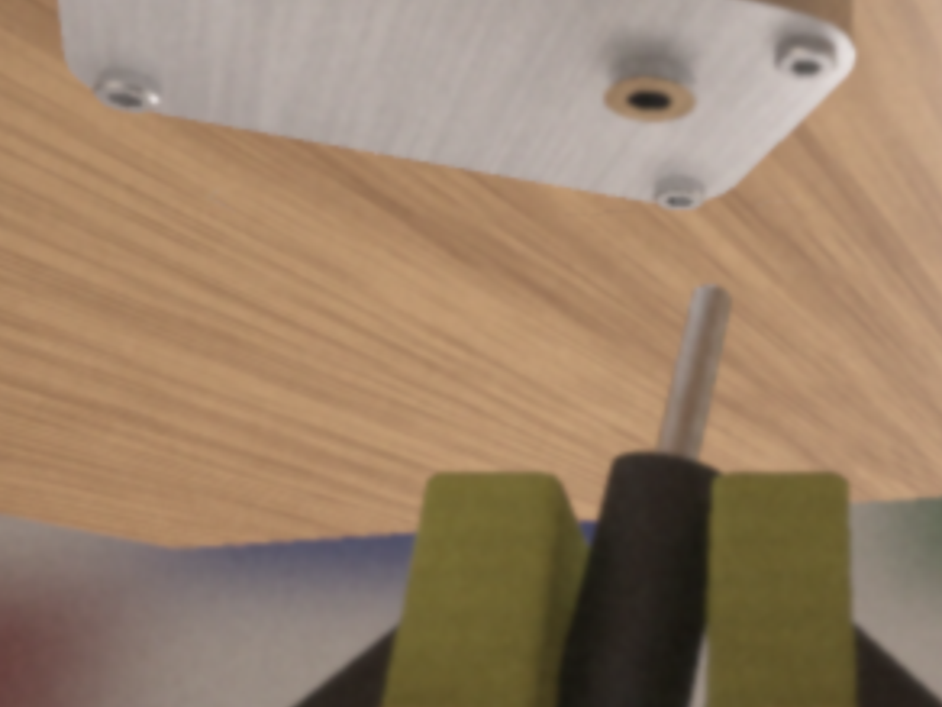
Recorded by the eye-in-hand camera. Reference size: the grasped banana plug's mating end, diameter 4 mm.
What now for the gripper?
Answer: Swing the grasped banana plug's back end 10 degrees right and 7 degrees away from the camera, pivoting on its tip. Move the grasped banana plug 7.0 mm left and 9.2 mm toward the camera. Then push it straight in.

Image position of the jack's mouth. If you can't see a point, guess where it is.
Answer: x=649, y=100

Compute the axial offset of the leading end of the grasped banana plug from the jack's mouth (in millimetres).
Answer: 15.4 mm

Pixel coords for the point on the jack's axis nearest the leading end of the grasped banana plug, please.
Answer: x=639, y=253

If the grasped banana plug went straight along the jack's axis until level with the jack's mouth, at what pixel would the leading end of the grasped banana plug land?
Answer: x=718, y=146
